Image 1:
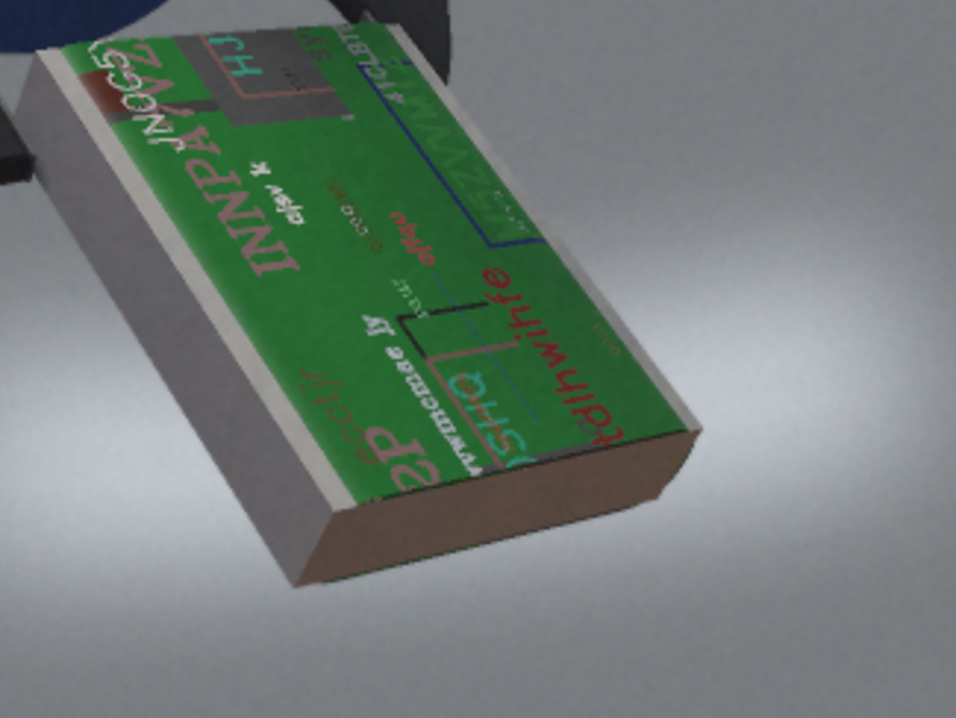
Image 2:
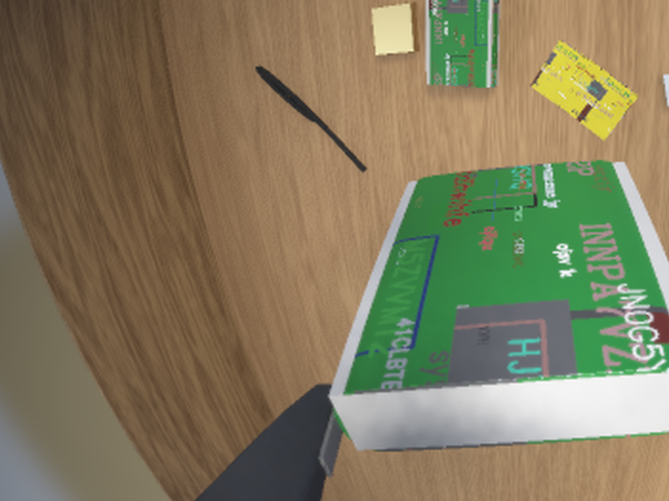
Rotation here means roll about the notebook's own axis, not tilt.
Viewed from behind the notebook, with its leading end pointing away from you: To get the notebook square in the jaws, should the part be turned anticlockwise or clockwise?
Clockwise
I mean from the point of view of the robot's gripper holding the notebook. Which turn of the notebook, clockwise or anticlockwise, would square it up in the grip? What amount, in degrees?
Clockwise, 6°
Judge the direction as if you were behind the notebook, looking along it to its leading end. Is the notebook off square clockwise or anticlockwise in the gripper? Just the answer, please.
Anticlockwise
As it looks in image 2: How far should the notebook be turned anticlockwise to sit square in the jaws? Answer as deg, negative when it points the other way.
-6
